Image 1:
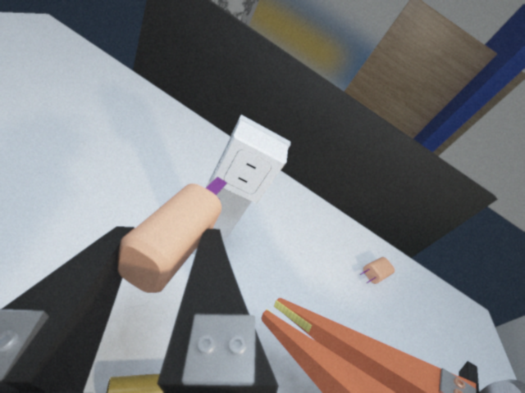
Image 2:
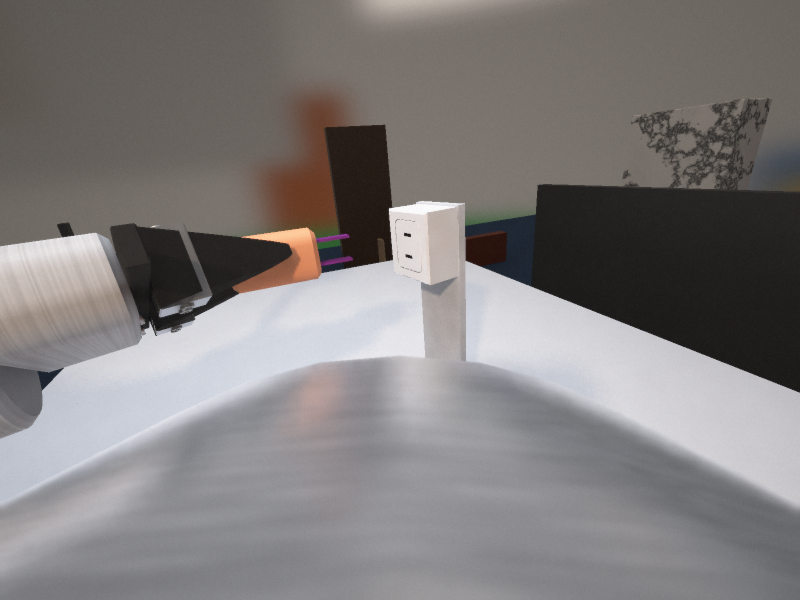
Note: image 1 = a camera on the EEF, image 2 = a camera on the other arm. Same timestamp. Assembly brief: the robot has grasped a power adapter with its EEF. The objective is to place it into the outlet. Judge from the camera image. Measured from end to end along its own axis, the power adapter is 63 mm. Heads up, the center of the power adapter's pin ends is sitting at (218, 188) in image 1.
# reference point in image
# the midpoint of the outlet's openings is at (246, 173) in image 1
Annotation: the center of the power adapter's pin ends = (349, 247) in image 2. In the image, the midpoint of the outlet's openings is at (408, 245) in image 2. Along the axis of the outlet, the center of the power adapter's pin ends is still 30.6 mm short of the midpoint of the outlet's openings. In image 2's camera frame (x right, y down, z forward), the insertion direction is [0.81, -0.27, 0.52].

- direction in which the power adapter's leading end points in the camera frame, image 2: [0.93, -0.21, 0.31]

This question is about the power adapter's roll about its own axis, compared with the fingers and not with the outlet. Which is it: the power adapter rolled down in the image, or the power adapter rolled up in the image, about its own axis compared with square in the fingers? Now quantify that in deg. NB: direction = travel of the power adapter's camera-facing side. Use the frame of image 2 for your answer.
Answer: down, 24 degrees

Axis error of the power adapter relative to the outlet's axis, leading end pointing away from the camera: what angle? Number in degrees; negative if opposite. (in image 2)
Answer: -14

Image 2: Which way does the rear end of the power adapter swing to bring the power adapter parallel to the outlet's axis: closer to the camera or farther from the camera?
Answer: closer
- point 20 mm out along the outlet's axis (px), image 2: (379, 252)
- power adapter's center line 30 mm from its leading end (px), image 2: (295, 256)

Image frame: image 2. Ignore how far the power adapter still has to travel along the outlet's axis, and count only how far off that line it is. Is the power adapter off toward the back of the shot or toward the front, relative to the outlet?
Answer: Toward the back
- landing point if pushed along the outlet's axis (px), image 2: (394, 237)
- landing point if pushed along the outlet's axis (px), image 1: (230, 159)
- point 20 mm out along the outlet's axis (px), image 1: (241, 191)
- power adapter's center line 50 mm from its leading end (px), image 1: (160, 247)

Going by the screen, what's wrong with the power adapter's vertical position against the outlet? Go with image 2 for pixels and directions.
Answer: It's high

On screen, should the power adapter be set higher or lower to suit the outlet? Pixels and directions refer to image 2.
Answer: lower

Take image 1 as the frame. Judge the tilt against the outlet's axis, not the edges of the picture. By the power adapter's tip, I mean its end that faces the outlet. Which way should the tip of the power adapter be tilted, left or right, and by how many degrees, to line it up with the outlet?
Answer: Left, 14 degrees

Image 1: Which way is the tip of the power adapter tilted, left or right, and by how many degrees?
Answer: Right, 14 degrees
